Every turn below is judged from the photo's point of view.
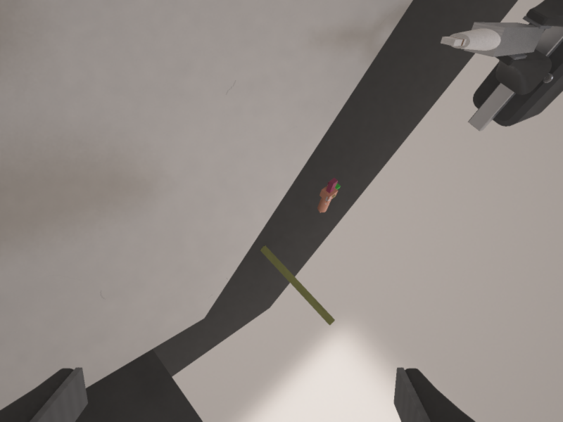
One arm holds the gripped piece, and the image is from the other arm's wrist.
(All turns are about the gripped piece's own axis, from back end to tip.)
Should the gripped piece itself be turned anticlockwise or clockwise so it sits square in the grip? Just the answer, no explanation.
clockwise

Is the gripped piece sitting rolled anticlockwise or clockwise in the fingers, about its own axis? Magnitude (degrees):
17.6° anticlockwise
